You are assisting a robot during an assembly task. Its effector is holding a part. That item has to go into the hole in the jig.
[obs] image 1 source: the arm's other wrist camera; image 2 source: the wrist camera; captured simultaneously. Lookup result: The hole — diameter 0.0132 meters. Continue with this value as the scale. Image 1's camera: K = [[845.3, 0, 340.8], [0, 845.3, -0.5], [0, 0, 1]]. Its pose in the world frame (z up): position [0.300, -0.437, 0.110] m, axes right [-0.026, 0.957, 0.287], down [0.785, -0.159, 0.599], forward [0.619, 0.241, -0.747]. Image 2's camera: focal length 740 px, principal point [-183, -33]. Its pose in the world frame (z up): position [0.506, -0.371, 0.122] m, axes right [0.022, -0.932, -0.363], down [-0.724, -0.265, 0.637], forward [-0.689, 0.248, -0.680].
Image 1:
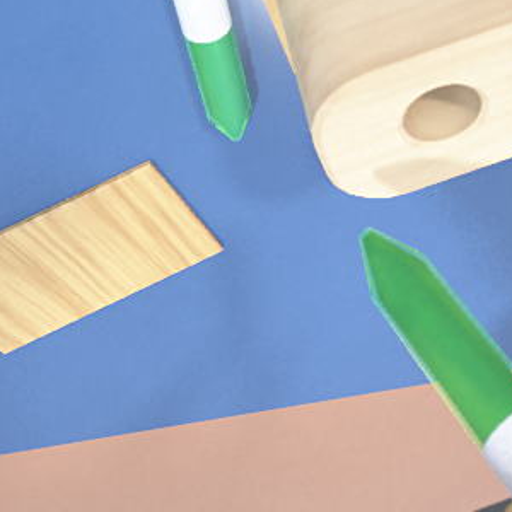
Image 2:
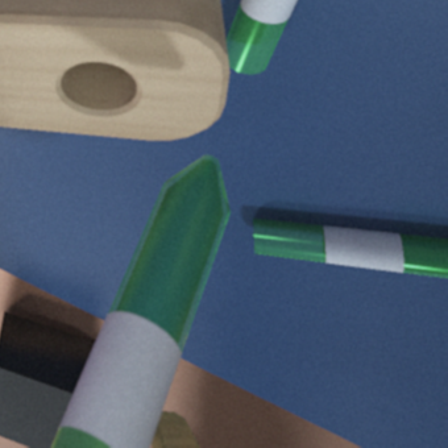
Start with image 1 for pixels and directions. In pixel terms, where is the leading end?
[365, 233]
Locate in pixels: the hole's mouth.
[444, 117]
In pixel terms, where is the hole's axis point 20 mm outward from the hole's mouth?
[488, 220]
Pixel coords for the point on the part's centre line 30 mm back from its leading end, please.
[497, 407]
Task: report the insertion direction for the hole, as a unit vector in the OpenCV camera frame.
[-0.22, -0.62, 0.75]
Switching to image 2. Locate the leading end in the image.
[210, 160]
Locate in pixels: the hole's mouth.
[98, 90]
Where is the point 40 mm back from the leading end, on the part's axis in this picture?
[124, 383]
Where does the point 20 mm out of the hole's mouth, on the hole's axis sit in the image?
[94, 182]
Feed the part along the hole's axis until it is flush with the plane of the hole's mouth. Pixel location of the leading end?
[204, 91]
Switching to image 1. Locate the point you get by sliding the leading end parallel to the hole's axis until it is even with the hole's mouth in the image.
[343, 158]
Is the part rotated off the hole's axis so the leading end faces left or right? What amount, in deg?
left, 18°
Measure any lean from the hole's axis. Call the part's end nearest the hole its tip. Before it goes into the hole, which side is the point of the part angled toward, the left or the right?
It's angled toward the left.
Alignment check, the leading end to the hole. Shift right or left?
right
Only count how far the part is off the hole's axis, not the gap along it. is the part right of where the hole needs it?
no
